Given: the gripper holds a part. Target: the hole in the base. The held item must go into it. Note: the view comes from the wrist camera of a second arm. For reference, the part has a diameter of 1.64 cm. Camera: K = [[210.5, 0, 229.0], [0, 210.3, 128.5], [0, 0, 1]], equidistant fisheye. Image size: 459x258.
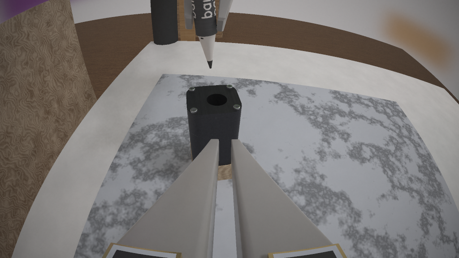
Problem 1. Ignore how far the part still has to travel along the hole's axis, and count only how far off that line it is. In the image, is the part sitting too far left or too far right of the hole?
Left

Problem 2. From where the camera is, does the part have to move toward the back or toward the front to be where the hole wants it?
front

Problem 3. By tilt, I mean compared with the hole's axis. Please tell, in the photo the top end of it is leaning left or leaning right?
left

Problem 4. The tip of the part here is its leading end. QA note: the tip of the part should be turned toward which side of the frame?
Left

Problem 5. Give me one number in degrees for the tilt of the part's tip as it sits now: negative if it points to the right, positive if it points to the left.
-6.0°
